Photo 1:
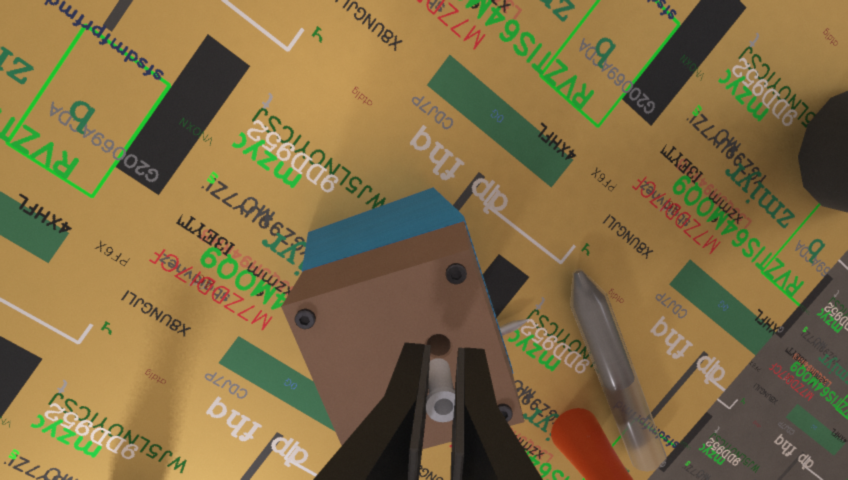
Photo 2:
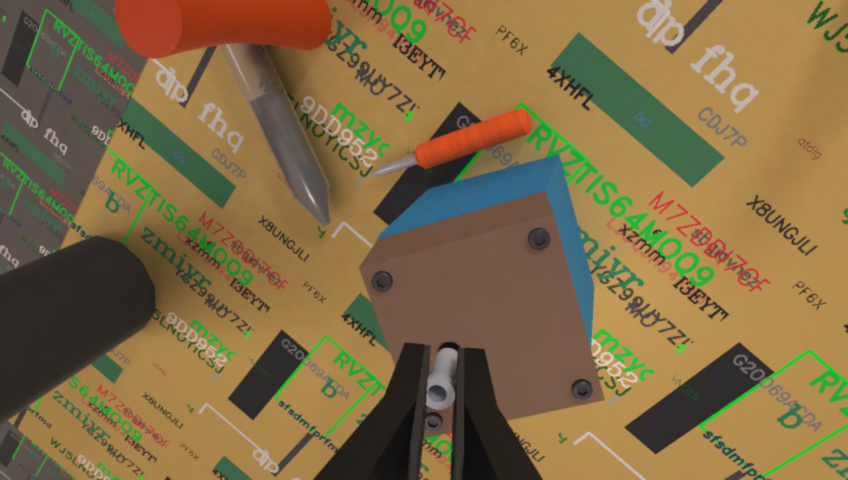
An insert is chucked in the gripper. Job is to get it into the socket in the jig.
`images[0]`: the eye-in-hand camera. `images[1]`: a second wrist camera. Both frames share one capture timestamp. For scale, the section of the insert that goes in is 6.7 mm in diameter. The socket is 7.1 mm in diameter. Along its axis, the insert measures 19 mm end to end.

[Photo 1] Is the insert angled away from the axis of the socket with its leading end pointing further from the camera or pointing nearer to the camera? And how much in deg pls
Nearer, 0.5°
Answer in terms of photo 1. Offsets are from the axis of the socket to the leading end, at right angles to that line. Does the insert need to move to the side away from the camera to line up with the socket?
No
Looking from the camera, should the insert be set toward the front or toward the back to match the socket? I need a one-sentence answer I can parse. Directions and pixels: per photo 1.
It should be set toward the front.
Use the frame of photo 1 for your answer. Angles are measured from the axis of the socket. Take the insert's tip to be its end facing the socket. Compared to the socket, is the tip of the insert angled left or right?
Left.
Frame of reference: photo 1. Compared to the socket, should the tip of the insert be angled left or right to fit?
Right.
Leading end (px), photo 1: [437, 368]
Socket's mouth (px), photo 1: [438, 345]
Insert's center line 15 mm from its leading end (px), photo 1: [442, 399]
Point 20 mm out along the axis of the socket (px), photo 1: [439, 382]
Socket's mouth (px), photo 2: [449, 353]
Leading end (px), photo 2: [448, 358]
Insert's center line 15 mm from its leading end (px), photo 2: [439, 386]
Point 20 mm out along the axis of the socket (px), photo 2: [443, 390]
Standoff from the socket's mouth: 8.3 mm
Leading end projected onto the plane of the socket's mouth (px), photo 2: [450, 345]
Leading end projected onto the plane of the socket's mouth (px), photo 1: [437, 354]
